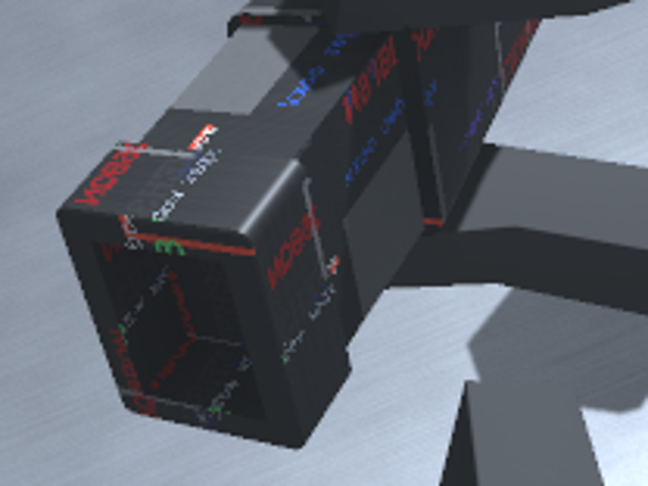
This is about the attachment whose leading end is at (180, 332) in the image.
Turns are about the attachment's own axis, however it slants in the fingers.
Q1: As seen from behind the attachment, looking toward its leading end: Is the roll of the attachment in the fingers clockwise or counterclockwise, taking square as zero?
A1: clockwise

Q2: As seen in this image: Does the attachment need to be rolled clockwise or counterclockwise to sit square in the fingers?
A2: clockwise

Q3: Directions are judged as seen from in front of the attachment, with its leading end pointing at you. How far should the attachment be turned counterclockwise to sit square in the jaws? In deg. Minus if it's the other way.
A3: -20

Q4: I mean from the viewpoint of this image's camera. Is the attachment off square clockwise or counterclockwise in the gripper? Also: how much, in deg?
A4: counterclockwise, 20 degrees
